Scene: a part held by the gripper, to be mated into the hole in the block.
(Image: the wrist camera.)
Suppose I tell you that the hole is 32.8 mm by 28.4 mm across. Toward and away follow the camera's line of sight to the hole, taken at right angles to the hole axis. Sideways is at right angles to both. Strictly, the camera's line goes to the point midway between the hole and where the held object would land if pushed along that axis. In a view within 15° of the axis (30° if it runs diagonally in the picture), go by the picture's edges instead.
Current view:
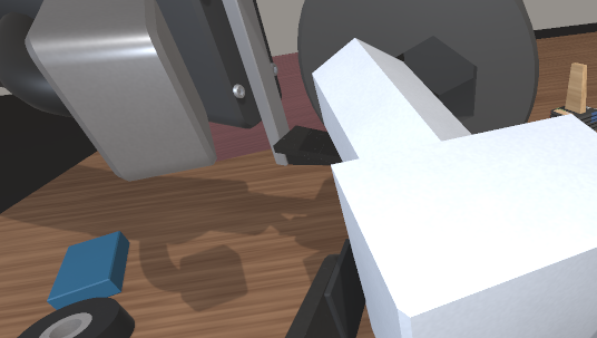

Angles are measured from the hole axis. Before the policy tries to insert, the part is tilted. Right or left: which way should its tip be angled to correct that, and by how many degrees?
Right, 26 degrees
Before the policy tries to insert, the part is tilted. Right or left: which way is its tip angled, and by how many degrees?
Left, 26 degrees
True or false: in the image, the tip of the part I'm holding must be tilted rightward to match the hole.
True
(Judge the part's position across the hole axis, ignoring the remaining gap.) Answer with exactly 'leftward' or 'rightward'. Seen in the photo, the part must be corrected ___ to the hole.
rightward
